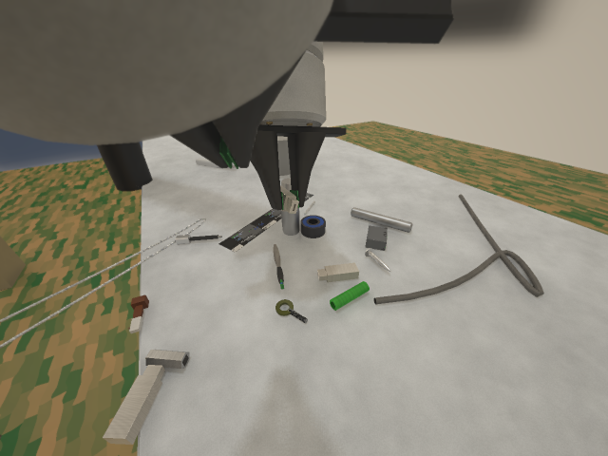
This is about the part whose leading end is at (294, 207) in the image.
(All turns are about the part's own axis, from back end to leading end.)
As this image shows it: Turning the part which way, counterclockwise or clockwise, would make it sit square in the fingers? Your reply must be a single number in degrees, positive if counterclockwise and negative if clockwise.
+13
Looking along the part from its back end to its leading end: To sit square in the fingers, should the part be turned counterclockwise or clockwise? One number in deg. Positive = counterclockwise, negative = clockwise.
-13
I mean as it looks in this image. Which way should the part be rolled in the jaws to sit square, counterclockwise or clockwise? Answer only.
counterclockwise
